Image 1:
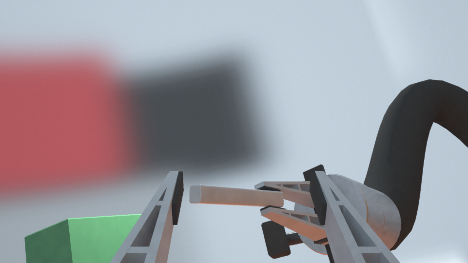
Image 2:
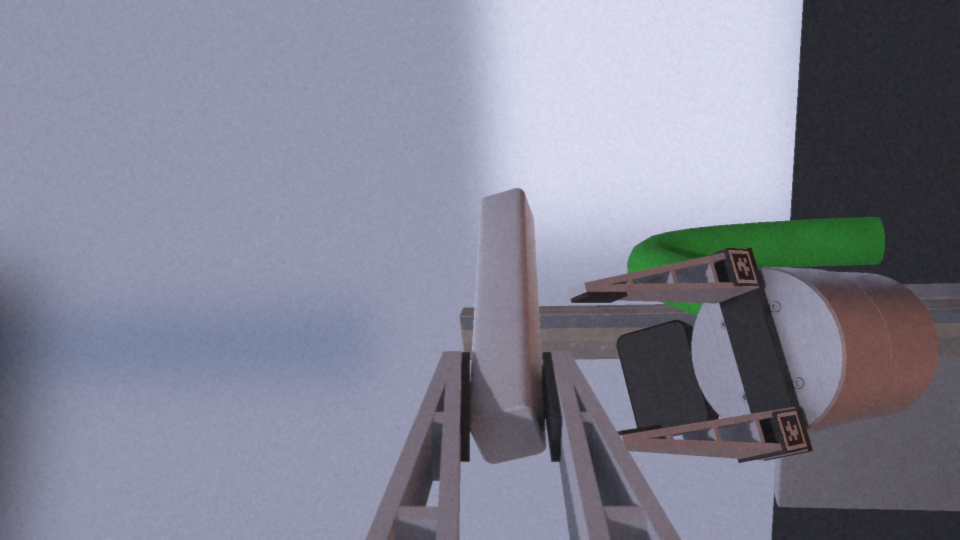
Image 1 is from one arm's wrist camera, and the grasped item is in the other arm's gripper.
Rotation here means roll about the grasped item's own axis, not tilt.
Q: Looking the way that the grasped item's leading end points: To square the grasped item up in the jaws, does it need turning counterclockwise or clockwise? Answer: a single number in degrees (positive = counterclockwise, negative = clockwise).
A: -19
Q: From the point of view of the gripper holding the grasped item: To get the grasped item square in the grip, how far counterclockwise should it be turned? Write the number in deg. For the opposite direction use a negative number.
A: -19
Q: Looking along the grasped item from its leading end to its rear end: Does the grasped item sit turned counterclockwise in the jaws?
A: No
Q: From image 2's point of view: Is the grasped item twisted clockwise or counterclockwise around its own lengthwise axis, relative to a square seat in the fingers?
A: Counterclockwise
